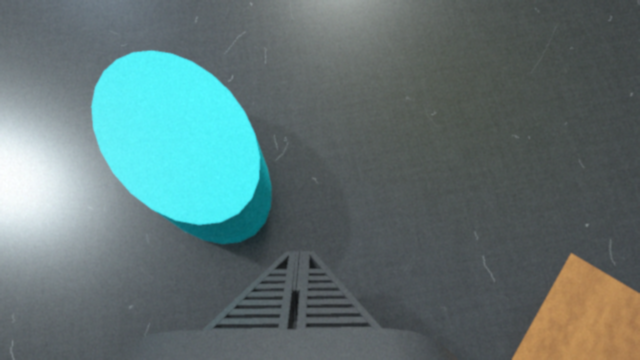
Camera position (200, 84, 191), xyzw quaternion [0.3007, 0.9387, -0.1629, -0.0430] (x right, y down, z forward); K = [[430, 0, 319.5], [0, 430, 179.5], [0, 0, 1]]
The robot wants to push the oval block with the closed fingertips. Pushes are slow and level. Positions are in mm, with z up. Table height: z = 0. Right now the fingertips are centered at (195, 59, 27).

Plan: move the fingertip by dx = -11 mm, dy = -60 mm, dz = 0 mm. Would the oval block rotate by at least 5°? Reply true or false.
true

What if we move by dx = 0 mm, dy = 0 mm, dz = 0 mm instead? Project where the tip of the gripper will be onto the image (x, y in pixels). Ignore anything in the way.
(300, 266)

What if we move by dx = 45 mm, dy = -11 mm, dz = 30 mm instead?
(152, 309)

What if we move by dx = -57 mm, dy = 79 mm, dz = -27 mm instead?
(528, 353)

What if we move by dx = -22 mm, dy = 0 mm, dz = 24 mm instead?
(350, 216)
